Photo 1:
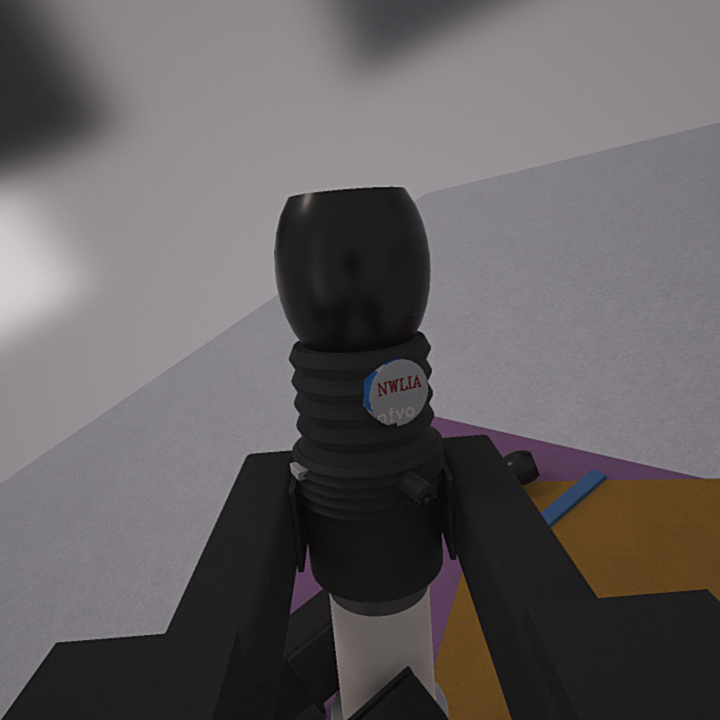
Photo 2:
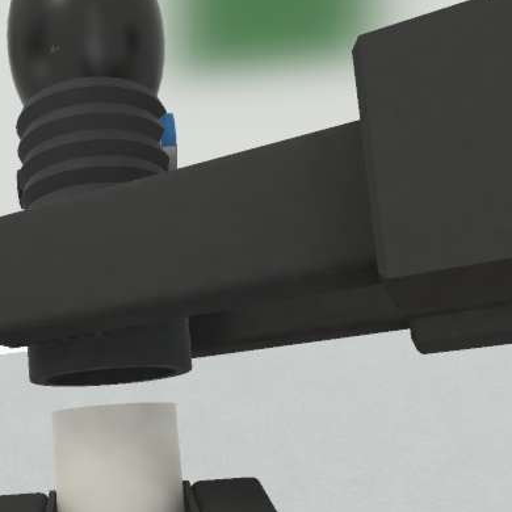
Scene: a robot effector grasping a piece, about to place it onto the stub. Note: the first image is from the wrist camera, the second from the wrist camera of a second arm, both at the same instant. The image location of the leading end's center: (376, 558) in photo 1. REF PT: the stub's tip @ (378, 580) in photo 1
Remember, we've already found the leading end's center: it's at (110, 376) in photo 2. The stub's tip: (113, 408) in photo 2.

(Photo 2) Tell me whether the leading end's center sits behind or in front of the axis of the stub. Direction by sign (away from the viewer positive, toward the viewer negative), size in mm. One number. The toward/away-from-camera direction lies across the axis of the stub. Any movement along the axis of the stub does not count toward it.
0.0
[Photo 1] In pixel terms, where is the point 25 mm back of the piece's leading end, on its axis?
(369, 465)
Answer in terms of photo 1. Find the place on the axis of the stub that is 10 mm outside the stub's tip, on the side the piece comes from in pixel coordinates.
(375, 545)
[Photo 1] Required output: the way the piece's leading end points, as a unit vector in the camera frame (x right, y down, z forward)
[0.08, 0.97, 0.24]
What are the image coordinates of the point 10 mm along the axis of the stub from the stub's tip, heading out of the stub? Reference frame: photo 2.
(109, 359)
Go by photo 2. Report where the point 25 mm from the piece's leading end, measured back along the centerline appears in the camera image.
(101, 256)
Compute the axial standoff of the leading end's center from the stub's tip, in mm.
6.5 mm
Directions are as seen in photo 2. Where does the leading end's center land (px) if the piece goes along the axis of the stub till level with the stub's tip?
(113, 408)
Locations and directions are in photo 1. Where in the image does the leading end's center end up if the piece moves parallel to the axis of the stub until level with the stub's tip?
(378, 580)
